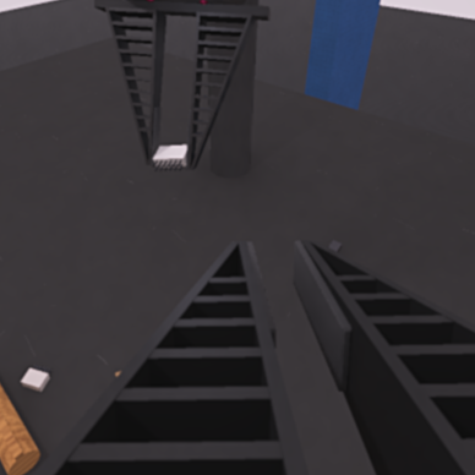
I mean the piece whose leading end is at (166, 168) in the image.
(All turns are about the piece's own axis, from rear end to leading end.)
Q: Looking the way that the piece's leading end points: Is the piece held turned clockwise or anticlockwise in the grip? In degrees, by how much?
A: clockwise, 10 deg
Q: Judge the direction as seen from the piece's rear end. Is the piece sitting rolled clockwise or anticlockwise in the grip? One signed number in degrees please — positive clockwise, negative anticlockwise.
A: 10
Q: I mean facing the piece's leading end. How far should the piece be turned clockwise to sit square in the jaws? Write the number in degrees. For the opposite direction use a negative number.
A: 10
